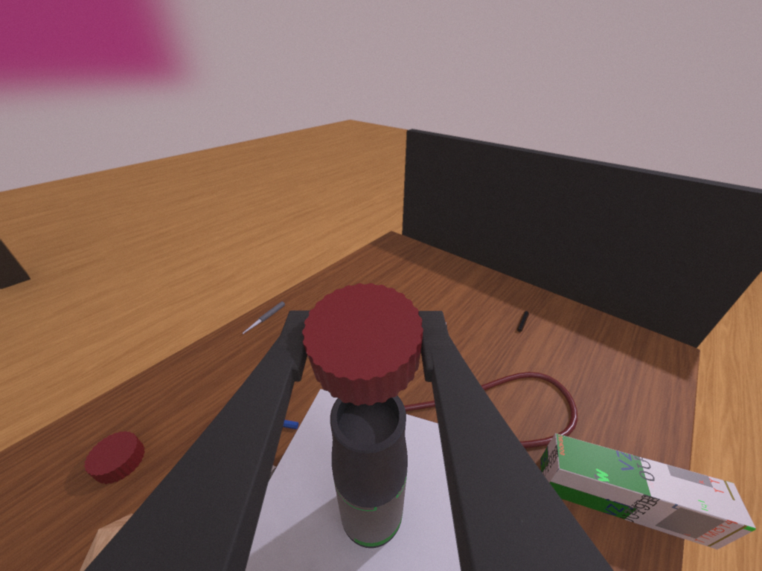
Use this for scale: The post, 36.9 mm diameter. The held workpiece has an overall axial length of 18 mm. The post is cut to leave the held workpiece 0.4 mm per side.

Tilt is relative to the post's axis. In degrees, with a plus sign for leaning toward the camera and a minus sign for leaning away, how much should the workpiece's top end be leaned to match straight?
-8.8°
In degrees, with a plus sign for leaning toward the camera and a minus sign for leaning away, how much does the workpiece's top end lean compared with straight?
+8.8°
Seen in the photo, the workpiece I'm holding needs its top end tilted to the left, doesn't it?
No
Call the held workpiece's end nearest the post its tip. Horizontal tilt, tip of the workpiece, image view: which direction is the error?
Right
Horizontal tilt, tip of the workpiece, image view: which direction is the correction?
Left
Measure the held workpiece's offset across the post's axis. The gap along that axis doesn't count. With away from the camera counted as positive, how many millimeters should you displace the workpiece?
1.2 mm
